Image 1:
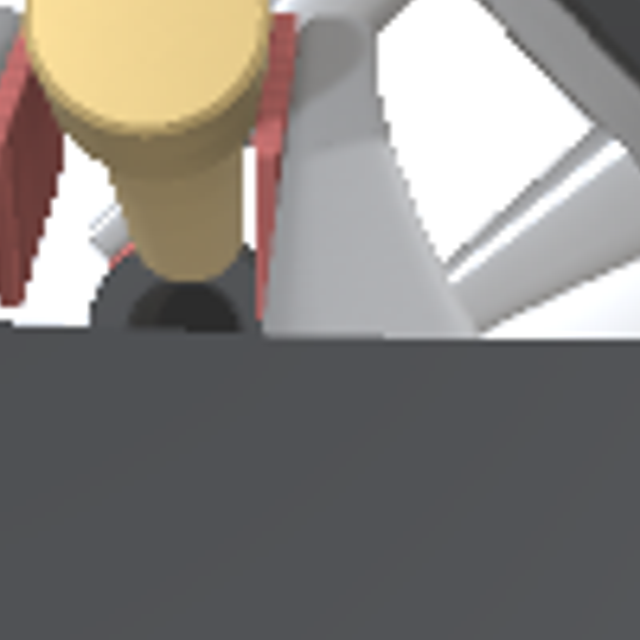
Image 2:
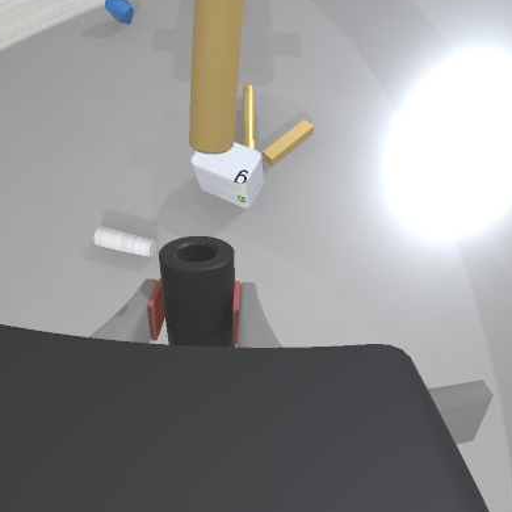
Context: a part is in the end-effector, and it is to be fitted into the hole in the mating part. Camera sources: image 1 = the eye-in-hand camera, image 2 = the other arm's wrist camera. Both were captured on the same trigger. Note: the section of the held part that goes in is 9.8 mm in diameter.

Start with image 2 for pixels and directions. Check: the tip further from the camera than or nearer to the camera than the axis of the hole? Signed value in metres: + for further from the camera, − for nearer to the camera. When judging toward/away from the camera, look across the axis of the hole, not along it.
-0.0105
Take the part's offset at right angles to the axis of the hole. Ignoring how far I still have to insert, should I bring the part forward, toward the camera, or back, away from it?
I should bring it back.
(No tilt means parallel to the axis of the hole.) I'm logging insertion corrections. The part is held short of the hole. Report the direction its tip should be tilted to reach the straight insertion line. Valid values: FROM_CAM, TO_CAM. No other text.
TO_CAM
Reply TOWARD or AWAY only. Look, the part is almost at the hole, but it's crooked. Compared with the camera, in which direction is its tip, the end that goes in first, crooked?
AWAY
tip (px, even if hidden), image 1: (188, 227)
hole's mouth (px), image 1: (185, 336)
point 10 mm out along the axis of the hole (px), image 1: (173, 340)
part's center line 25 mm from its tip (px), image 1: (177, 173)
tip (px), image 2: (211, 147)
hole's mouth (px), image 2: (196, 251)
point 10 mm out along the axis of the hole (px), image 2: (194, 216)
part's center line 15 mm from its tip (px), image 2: (214, 80)
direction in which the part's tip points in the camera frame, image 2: [-0.08, 0.90, 0.43]
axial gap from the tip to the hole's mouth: 0.0306 m
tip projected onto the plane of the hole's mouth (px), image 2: (214, 269)
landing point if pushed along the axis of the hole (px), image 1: (221, 231)
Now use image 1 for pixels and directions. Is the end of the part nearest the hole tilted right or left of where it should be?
left
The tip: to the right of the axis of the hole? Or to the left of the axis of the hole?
right
